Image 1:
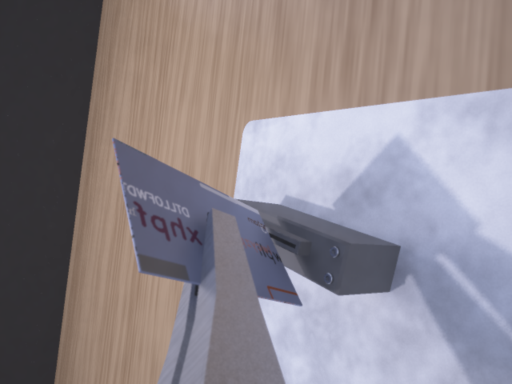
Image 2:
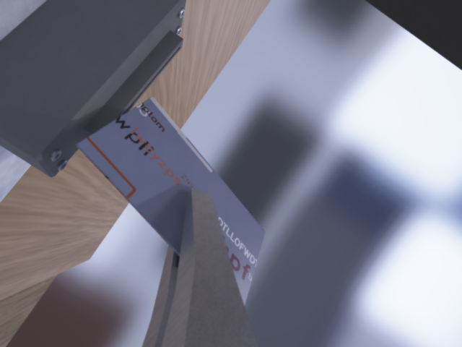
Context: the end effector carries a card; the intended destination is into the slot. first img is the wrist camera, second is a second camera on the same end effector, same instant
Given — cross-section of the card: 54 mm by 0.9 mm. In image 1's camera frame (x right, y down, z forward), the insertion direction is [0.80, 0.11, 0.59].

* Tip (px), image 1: (277, 254)
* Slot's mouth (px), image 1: (260, 230)
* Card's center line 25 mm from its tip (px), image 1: (245, 242)
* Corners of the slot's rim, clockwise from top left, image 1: (232, 216), (295, 244), (294, 248), (232, 219)
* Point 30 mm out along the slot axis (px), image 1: (208, 227)
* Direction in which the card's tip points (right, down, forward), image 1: [0.58, 0.33, 0.74]
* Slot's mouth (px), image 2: (144, 89)
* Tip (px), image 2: (120, 116)
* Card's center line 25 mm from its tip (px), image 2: (163, 165)
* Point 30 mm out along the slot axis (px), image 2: (204, 128)
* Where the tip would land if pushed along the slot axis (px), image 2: (117, 114)
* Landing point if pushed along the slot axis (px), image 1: (280, 254)
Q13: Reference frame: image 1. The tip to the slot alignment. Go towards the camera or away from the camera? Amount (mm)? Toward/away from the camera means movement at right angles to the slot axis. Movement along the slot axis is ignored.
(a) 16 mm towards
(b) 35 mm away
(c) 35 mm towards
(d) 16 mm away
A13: d
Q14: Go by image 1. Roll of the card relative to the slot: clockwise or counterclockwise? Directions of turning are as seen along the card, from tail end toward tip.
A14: Clockwise
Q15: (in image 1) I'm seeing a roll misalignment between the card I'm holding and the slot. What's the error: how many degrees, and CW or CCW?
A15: 36° CW
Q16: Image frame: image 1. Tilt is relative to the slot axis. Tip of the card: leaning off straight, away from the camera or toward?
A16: Away
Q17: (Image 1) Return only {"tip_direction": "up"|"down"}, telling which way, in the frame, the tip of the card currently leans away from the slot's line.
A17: {"tip_direction": "down"}
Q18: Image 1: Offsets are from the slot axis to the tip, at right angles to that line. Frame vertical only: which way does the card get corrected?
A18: Toward the top
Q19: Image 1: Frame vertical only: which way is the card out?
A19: Toward the bottom
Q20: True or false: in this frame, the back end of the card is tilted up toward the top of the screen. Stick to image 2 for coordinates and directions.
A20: False
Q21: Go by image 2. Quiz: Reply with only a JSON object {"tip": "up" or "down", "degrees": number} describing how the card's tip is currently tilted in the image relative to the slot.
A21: {"tip": "up", "degrees": 17}
